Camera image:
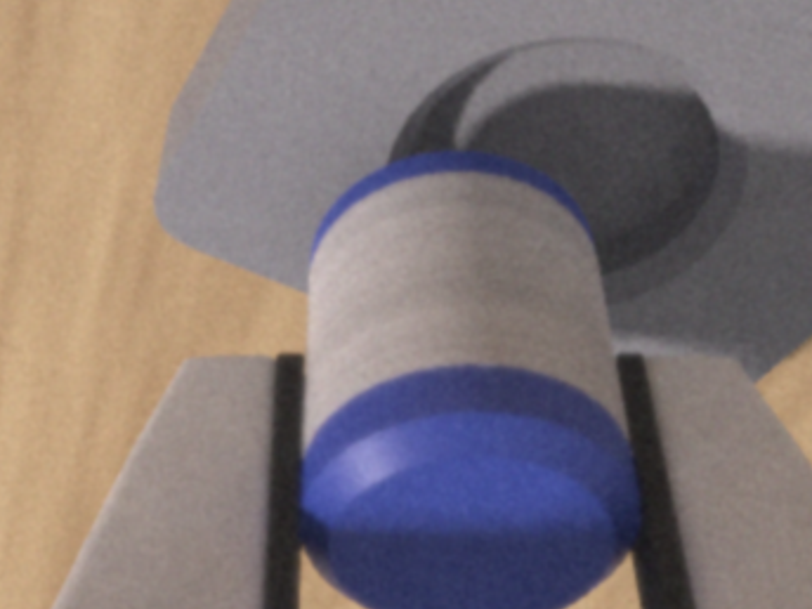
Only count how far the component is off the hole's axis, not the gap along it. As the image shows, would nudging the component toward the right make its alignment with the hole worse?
No
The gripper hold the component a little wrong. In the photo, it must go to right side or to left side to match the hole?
Right side
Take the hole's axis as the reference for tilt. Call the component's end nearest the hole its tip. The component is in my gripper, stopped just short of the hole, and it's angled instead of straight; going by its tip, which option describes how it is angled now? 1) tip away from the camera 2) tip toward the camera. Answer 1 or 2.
1
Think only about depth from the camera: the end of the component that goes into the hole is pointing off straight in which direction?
Away from the camera
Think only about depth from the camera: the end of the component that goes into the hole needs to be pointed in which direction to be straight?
Toward the camera
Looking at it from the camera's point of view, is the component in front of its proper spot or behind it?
behind
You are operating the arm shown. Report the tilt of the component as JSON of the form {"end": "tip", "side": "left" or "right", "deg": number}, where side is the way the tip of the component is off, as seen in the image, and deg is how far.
{"end": "tip", "side": "left", "deg": 1.6}
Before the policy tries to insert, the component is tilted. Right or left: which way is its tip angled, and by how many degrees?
Left, 1.6 degrees
